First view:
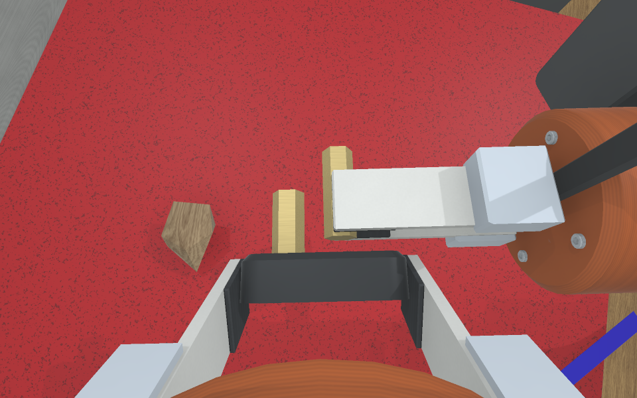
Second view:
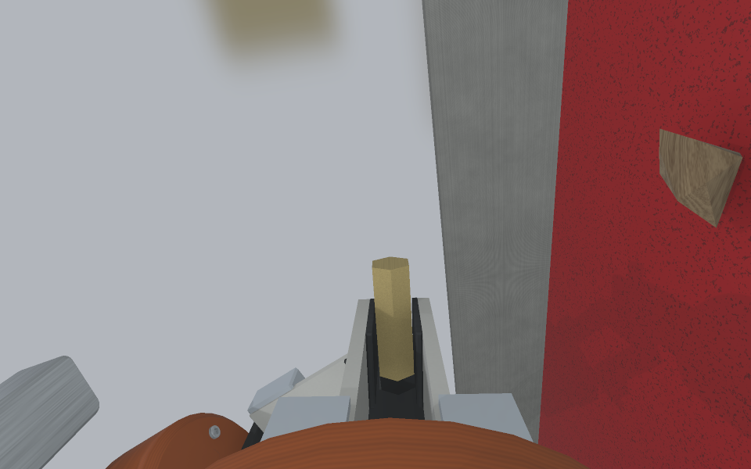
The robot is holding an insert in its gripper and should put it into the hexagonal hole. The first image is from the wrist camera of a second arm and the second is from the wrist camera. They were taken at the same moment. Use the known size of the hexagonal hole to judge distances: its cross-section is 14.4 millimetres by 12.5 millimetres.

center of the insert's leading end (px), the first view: (340, 238)
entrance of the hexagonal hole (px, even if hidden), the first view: (333, 254)
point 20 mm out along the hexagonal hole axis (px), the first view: (331, 202)
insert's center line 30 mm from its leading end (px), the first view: (337, 164)
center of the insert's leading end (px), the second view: (396, 369)
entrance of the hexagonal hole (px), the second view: (398, 380)
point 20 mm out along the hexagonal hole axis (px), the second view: (392, 325)
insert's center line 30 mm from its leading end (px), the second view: (391, 281)
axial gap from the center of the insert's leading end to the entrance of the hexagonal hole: 6 mm
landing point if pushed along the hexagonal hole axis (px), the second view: (398, 386)
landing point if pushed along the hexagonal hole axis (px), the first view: (341, 254)
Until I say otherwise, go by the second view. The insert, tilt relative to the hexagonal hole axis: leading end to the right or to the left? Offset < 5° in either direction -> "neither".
neither
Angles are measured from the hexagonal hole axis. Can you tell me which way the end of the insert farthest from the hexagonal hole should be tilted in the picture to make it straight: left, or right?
Left
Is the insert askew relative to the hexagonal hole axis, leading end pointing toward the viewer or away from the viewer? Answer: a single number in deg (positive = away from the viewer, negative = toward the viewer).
0
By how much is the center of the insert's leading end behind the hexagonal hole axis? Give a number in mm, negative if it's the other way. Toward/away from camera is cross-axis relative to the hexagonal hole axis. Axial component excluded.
-3
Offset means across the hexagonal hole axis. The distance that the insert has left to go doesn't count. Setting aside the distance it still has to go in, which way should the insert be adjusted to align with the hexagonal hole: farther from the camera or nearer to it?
Farther
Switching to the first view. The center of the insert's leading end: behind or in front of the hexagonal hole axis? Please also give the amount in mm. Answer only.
0 mm
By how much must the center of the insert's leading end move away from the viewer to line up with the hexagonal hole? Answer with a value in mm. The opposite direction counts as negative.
0
